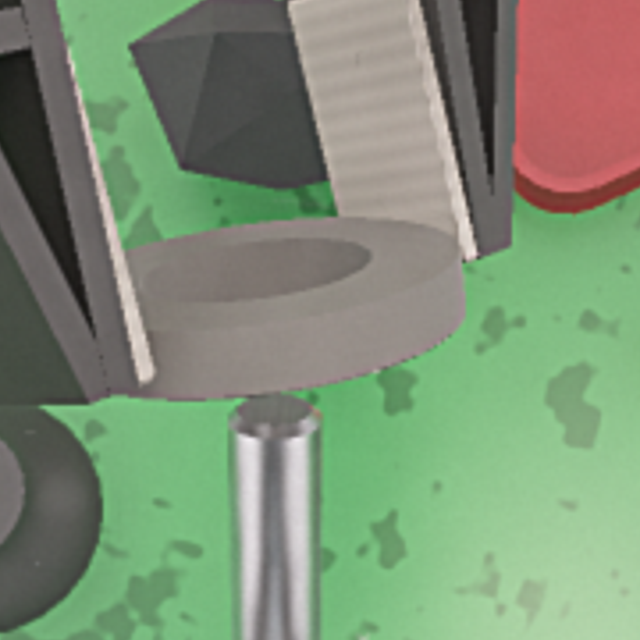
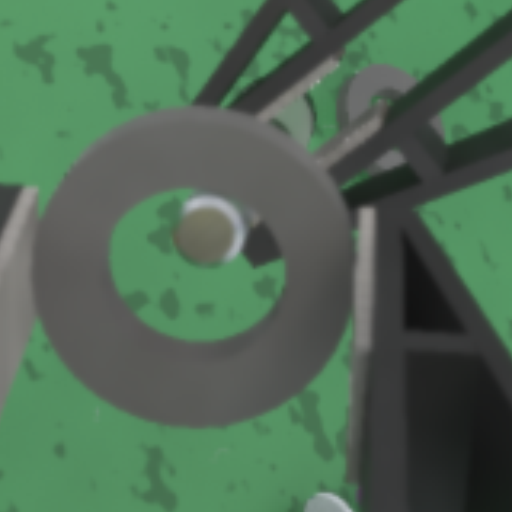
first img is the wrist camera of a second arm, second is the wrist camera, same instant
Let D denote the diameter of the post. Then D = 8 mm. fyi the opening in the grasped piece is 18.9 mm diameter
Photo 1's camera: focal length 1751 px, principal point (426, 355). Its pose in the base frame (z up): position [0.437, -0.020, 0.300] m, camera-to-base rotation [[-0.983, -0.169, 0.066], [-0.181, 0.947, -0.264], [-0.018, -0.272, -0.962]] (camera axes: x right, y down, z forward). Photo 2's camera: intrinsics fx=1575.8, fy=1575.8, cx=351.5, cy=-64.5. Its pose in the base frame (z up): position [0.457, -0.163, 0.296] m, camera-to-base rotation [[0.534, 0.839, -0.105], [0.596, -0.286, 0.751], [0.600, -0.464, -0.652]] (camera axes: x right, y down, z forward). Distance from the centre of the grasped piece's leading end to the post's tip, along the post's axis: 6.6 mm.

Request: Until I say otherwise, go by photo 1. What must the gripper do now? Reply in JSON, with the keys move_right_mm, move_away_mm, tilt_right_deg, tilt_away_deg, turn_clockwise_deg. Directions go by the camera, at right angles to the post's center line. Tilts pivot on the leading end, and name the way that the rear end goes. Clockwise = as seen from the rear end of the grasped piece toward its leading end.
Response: {"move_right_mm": 0.7, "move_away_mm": -0.8, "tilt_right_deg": 7, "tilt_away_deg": -6, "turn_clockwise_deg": 0}
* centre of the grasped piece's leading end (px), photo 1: (265, 333)
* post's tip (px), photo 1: (274, 409)
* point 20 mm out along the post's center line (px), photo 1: (272, 178)
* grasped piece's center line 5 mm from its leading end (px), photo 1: (257, 274)
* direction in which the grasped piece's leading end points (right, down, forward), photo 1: [0.10, 0.95, 0.30]
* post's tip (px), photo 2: (206, 234)
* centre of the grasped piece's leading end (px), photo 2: (198, 256)
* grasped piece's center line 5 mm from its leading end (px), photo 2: (193, 275)
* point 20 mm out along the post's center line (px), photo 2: (182, 276)
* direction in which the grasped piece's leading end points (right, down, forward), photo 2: [0.02, -0.17, 0.98]
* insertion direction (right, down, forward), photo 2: [0.02, -0.01, 1.00]
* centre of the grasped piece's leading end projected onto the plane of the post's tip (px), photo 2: (206, 244)
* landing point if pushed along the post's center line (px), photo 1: (266, 405)
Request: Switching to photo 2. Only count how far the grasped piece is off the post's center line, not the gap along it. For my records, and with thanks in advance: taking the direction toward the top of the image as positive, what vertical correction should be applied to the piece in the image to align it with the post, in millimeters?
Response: +1.1 mm
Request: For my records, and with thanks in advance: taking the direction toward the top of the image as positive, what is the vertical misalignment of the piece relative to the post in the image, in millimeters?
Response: -1.1 mm
